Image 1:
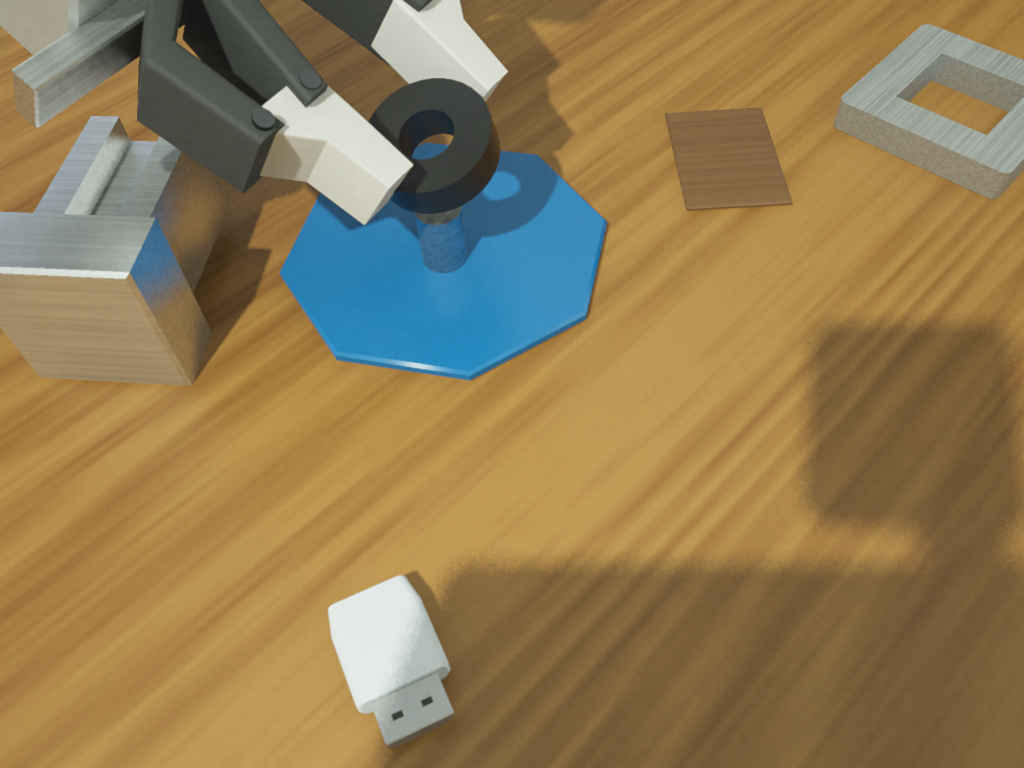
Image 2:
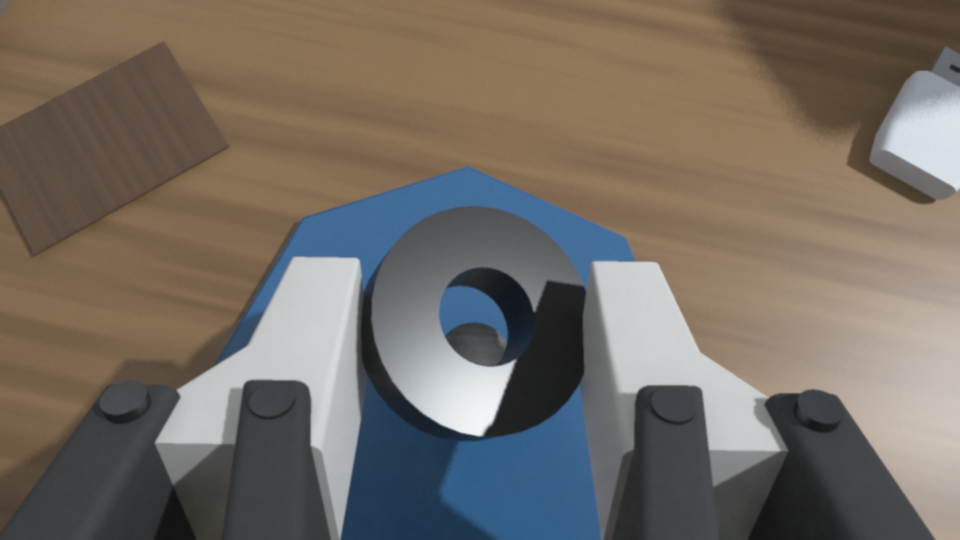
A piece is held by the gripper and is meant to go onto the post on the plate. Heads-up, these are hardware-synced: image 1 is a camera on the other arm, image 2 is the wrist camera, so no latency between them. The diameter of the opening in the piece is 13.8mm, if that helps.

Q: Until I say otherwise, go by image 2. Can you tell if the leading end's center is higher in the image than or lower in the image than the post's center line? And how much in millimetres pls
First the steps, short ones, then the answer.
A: Leading end at (464, 331), post at (473, 358)
Gap along the axis ≈ 16.0 mm
Pushed straight on, it lands at (465, 351)
Its miss has a component of 7.0 px up in the image
Scale that way ≈ 5.89 px/mm
Offset = 7.0 / 5.89 = 1.2 mm
Answer: higher, 1.2 mm

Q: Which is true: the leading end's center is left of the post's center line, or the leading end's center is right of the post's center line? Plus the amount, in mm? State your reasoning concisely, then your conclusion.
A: Leading end at (464, 331), post at (473, 358)
Gap along the axis ≈ 16.0 mm
Pushed straight on, it lands at (465, 351)
Its miss has a component of 8.6 px left
Scale that way ≈ 5.94 px/mm
Offset = 8.6 / 5.94 = 1.4 mm
Answer: left, 1.4 mm

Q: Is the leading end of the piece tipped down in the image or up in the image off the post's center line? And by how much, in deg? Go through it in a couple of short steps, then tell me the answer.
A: Leading end at (464, 331)
10 mm back along its center line: (487, 316)
If it were straight, that would be at (463, 315)
The difference has a component of 0.6 px up in the image
At about 7.23 px/mm, that's 0.6 / 7.23 = 0.1 mm
Its upper end leans asin(0.1 / 10) = 1° that way, so its leading end points down in the image
Answer: down, 1°
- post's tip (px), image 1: (437, 208)
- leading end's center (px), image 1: (438, 157)
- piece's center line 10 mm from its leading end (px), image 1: (426, 134)
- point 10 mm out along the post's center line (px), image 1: (433, 178)
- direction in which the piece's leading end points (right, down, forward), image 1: [0.21, 0.32, 0.92]
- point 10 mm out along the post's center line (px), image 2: (473, 347)
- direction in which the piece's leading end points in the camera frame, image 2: [-0.34, 0.28, 0.90]
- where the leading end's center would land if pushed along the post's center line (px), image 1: (444, 206)
